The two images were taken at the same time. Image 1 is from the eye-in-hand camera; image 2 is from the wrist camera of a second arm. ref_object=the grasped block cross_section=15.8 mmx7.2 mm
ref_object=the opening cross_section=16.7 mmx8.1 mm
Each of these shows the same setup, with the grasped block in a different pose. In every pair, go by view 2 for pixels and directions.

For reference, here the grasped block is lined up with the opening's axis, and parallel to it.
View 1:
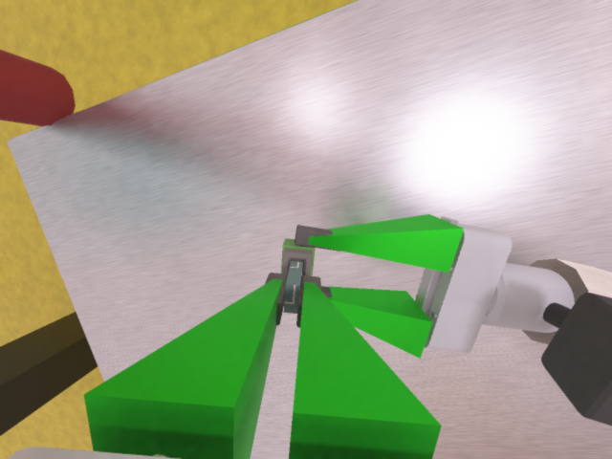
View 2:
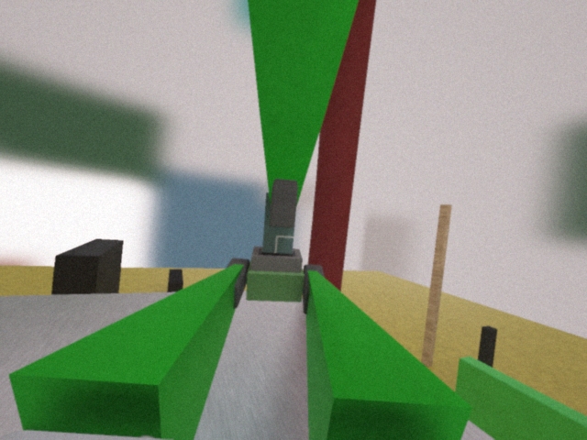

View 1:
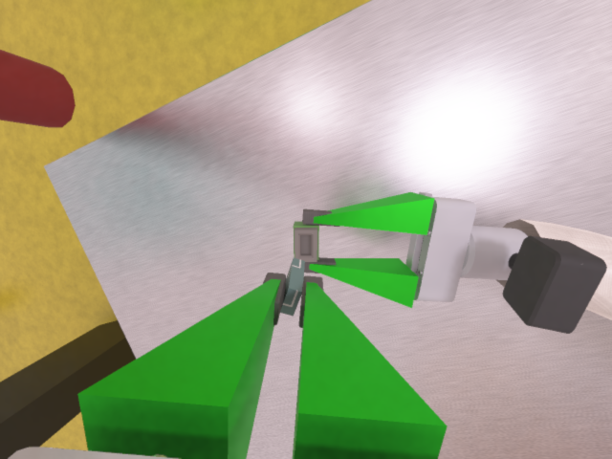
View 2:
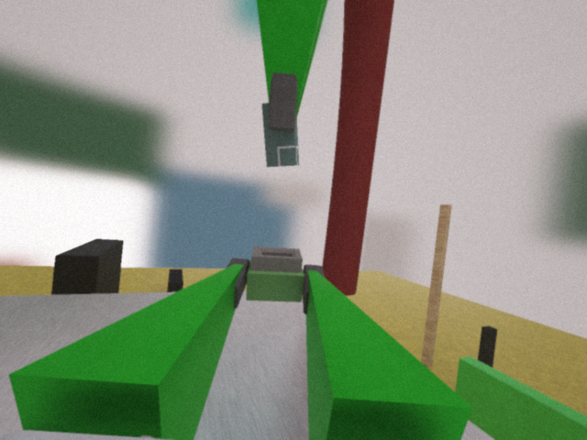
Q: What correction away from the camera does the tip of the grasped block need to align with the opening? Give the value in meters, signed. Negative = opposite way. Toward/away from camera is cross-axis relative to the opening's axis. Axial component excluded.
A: -0.005
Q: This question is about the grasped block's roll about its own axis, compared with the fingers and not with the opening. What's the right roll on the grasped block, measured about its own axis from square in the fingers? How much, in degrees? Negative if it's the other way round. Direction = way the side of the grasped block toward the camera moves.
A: -14
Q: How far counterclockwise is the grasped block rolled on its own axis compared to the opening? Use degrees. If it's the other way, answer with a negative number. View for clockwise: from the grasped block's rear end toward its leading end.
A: -19
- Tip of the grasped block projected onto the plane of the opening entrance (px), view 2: (276, 249)
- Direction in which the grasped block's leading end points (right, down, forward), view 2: [0.05, 0.98, 0.21]

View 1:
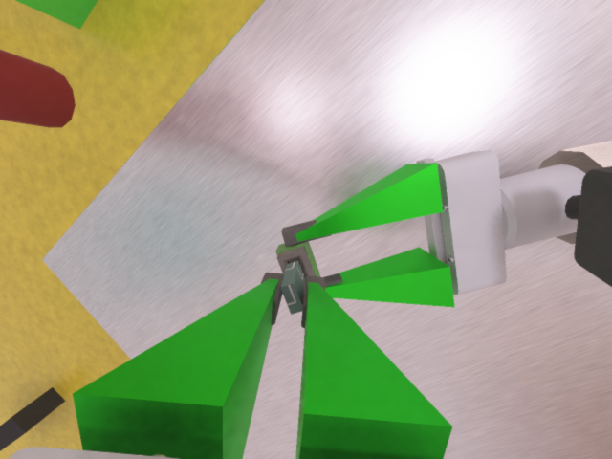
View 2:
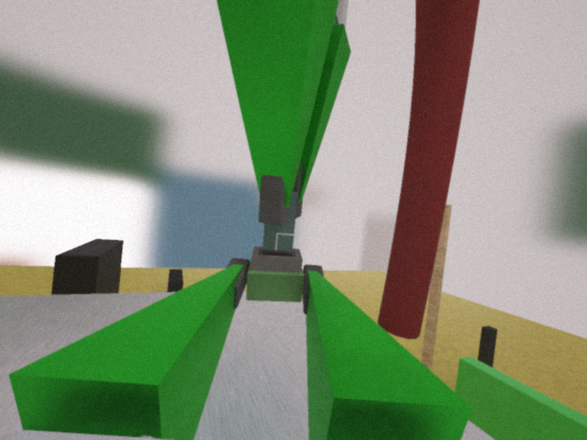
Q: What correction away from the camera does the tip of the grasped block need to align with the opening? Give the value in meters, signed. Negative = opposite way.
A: 0.000
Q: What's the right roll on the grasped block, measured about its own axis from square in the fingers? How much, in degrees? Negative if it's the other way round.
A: 24
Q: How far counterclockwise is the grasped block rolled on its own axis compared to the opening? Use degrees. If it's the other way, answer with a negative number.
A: 0
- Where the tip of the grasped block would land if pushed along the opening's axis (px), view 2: (277, 252)
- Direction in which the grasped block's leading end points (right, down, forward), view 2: [-0.09, 0.98, 0.19]

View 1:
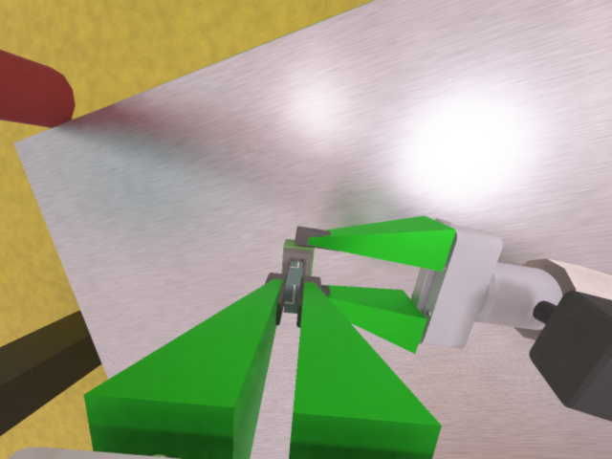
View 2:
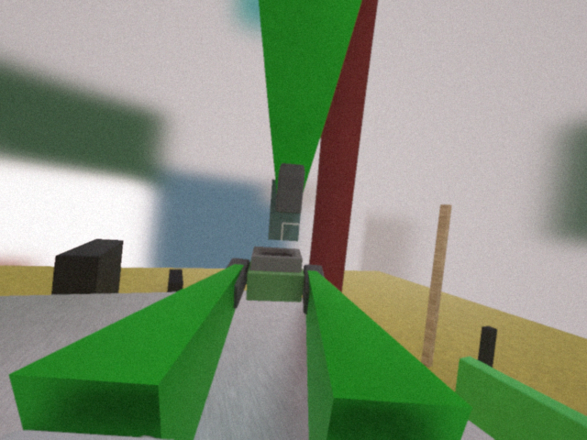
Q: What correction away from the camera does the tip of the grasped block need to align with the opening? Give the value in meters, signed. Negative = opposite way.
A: 0.000
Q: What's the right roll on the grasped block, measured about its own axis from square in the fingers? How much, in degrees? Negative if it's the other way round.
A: 0
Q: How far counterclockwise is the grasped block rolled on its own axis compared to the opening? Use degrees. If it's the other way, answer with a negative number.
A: 0
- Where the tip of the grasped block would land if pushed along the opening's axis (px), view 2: (281, 252)
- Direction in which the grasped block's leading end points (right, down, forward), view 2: [-0.09, 0.98, 0.20]

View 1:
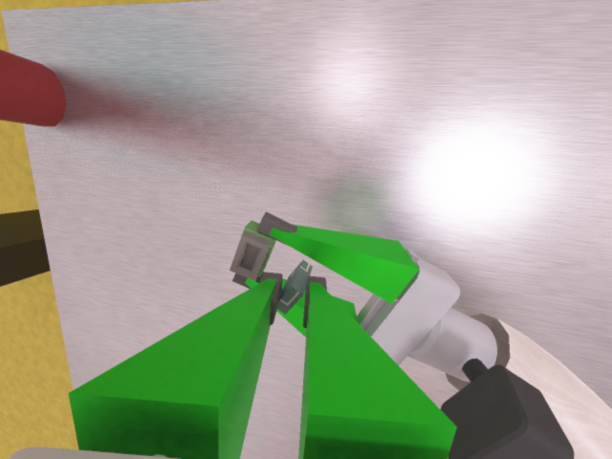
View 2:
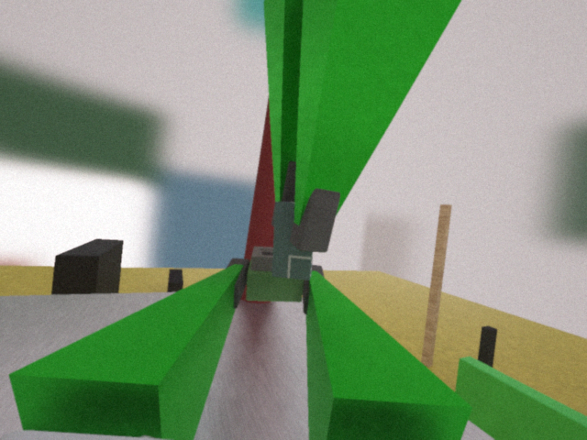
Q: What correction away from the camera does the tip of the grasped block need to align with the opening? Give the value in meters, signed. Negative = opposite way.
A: 0.031
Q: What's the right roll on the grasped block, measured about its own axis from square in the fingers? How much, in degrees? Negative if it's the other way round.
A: -32
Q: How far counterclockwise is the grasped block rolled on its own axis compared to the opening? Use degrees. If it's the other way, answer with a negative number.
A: -14
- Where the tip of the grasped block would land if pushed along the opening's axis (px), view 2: (291, 277)
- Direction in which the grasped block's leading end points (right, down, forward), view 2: [-0.06, 0.99, 0.13]

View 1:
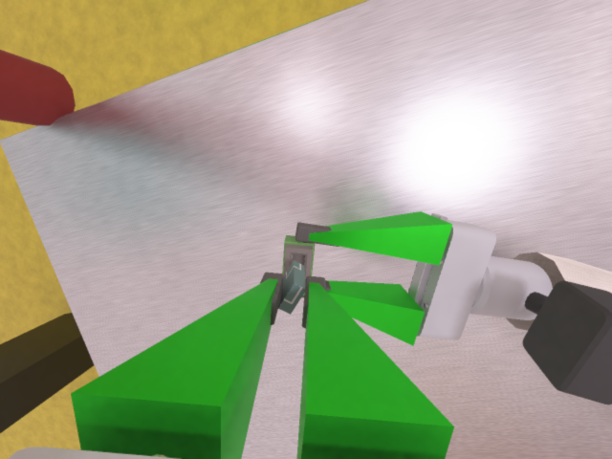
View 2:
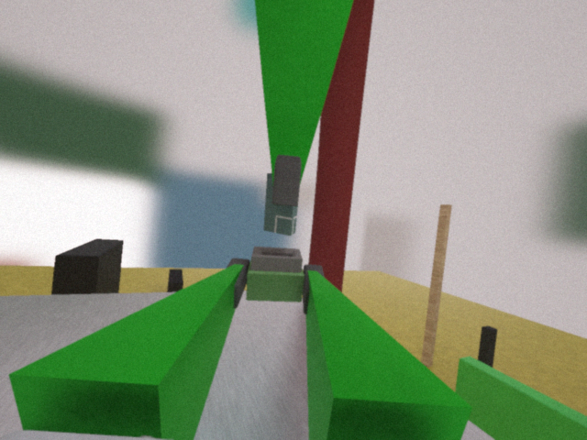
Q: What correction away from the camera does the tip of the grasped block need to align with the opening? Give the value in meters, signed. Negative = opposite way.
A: -0.003
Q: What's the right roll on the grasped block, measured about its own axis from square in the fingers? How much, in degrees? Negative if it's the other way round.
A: -26
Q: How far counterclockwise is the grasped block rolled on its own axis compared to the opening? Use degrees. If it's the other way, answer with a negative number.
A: -26
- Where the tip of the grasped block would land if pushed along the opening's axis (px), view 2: (278, 250)
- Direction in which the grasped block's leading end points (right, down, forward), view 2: [-0.09, 0.96, 0.25]
